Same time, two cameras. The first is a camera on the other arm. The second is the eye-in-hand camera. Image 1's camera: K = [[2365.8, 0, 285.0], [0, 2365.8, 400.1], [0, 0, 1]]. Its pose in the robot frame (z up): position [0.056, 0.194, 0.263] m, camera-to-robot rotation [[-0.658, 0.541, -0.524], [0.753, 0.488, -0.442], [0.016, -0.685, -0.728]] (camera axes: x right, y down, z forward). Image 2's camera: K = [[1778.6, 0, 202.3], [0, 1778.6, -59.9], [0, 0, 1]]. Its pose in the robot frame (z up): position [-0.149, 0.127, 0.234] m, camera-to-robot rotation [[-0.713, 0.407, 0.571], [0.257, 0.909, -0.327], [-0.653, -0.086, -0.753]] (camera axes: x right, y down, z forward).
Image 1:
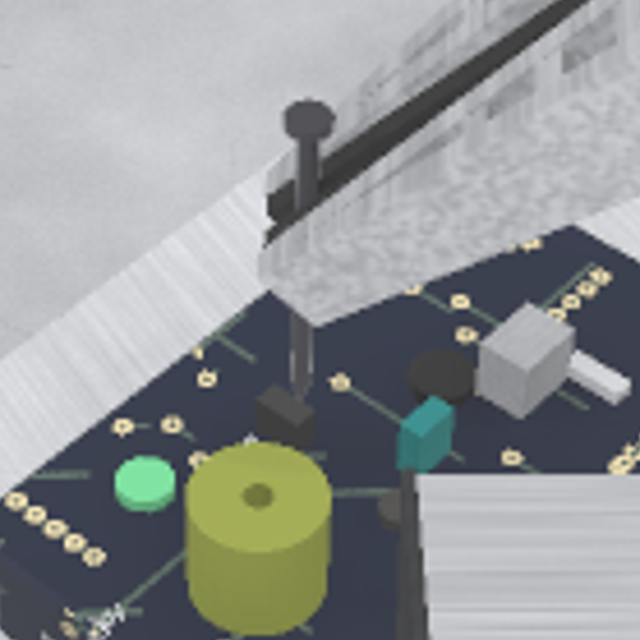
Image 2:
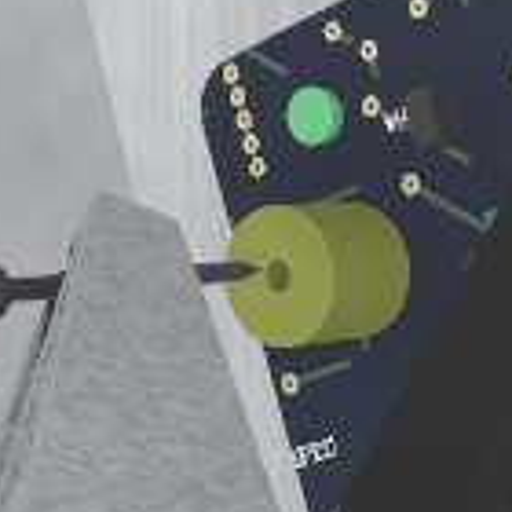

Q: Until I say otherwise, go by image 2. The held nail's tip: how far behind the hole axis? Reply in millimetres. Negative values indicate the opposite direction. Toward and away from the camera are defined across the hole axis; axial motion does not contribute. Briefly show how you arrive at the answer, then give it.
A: Image 2: tip at (259, 269), hole at (278, 276)
Image 1: tip at (300, 402), hole at (258, 496)
Let g be the gap along the axis, d the offset away from image 2's camera, and s the offset downward in image 2
s ≈ -0.7 mm
In image 2 it looks 1.5 mm out along the axis: 0.62 g + 0.78 d = 1.5
In image 1 it looks 8.3 mm out along the axis: 0.66 g - 0.44 d - 0.61 s = 8.3
Solving: g = 8.6 mm, d = -4.9 mm
=> -4.9
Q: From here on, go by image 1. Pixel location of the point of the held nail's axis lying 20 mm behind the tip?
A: (305, 233)
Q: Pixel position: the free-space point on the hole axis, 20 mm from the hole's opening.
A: (260, 337)
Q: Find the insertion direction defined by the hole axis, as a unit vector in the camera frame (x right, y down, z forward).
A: [-0.02, 0.69, 0.73]
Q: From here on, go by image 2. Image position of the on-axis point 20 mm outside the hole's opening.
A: (130, 289)
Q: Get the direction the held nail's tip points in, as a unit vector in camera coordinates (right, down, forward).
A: [0.65, 0.09, 0.75]
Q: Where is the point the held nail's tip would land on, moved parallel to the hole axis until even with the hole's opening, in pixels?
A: (319, 264)
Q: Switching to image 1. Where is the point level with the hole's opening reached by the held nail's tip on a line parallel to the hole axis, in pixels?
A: (298, 467)
